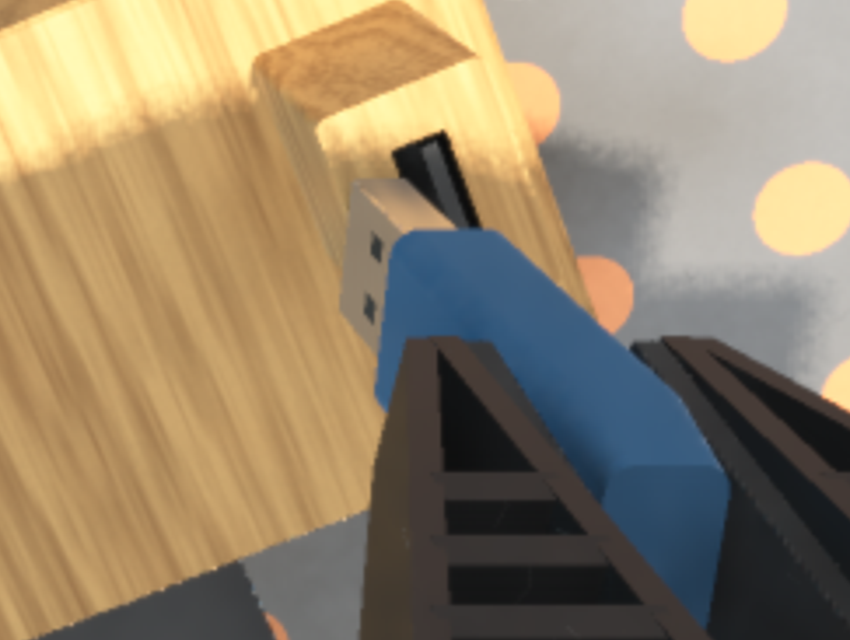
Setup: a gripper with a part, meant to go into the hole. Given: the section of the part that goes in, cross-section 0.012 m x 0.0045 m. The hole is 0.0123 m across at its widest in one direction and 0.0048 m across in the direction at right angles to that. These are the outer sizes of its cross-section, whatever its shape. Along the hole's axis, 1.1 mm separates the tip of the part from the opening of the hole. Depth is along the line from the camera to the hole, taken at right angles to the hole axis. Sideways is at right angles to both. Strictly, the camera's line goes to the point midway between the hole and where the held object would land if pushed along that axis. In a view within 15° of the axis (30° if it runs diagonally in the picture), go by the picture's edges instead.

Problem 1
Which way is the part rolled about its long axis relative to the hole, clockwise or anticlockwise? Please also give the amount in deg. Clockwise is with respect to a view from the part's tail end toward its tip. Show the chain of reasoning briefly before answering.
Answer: Across its tip, its midline runs from (343, 244) to (398, 244)
Matched to the hole, that would run from (345, 255) to (397, 234)
So it's rolled about 25° clockwise
So: 25° clockwise
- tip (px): (371, 244)
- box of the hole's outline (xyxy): [389, 127, 492, 275]
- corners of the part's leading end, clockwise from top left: (351, 177), (406, 177), (390, 310), (337, 310)
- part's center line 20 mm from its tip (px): (490, 375)
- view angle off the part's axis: 35°
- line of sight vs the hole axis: 35°
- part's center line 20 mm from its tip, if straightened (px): (490, 375)
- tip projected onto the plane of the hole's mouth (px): (365, 238)
